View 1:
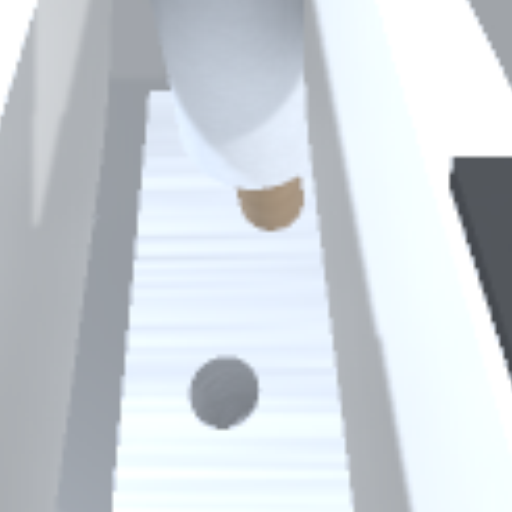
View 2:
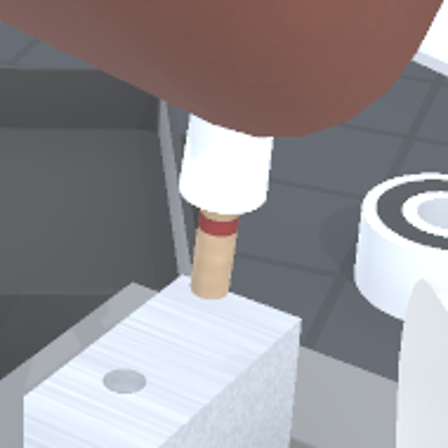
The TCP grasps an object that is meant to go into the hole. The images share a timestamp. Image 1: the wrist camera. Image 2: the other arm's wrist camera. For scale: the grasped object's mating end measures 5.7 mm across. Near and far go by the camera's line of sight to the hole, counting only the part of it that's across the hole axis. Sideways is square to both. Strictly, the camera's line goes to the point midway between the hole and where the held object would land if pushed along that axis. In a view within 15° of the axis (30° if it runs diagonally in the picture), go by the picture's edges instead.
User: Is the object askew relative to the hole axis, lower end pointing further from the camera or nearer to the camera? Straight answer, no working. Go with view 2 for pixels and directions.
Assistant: Further
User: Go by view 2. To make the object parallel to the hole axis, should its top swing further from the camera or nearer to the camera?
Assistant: Further
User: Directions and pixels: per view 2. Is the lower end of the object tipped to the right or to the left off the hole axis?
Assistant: Left
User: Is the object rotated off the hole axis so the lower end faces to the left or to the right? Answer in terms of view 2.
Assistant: Left
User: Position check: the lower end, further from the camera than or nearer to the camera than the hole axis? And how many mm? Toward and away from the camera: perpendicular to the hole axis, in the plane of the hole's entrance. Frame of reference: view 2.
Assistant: Further, 8 mm
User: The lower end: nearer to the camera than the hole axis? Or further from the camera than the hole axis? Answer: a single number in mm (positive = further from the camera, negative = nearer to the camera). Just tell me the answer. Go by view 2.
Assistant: 8
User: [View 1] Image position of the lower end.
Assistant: (272,201)
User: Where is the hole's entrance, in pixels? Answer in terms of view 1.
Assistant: (224,392)
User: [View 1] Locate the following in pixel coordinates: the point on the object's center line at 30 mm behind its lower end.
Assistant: (239,38)
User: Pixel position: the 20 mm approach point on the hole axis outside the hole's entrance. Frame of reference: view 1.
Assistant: (179,313)
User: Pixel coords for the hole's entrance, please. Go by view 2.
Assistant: (124,381)
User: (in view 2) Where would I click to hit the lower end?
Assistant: (209,289)
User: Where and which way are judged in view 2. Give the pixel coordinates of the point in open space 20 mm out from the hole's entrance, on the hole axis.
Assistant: (128,262)
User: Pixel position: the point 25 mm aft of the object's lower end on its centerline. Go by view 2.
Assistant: (229,140)
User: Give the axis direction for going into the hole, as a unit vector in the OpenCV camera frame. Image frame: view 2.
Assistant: [-0.05, 0.87, 0.49]
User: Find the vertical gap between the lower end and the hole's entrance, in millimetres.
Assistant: 11 mm
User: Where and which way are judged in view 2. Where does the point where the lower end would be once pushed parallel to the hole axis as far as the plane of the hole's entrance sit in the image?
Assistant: (205,353)
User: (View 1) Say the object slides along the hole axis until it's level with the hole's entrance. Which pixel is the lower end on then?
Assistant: (290,250)
